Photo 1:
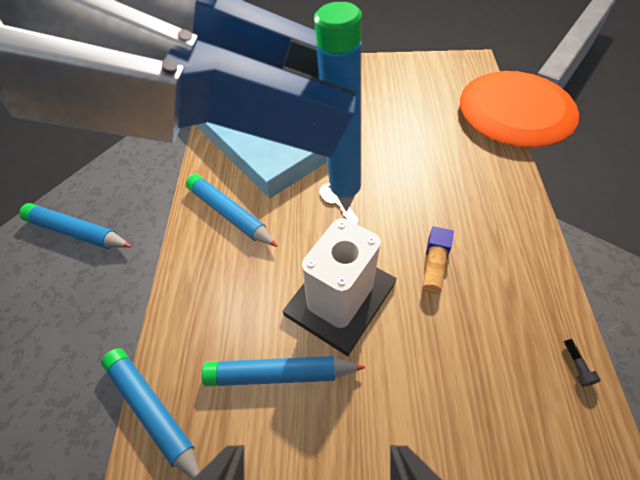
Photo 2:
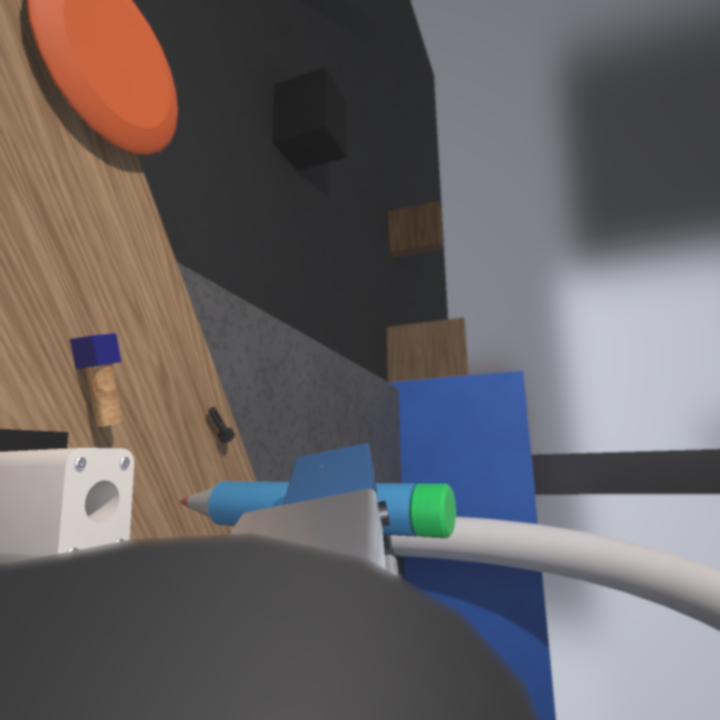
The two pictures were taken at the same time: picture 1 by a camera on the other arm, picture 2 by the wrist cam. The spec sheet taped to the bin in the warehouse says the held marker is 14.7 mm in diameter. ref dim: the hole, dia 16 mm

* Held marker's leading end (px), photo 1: (346, 210)
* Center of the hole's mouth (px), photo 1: (345, 252)
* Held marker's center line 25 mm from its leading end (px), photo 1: (344, 176)
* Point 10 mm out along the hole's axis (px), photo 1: (345, 242)
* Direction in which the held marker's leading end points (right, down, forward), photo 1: [0.08, 0.56, 0.82]
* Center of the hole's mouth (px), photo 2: (102, 501)
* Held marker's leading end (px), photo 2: (181, 501)
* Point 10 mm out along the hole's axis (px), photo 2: (122, 501)
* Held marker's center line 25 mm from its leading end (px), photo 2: (237, 503)
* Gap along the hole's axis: 38.5 mm
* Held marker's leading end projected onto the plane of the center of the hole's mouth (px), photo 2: (102, 501)
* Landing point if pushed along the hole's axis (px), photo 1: (344, 251)

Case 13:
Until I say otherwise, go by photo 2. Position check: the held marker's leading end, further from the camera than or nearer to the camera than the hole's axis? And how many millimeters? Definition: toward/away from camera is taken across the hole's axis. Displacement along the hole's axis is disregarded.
0.2 mm nearer

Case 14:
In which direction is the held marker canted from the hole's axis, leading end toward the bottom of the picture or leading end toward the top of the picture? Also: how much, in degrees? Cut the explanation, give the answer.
1° up

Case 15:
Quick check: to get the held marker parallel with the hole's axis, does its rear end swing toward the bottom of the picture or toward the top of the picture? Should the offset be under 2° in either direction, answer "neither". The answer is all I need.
neither

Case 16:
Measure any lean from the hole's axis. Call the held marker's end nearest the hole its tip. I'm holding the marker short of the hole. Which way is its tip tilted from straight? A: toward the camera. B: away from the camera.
B
